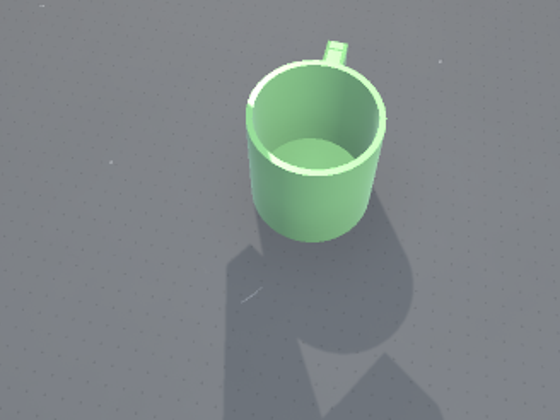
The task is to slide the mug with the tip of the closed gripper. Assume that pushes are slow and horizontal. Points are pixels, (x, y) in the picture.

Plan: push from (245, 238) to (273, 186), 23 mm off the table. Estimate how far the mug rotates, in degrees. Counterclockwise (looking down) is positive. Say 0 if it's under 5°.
-6
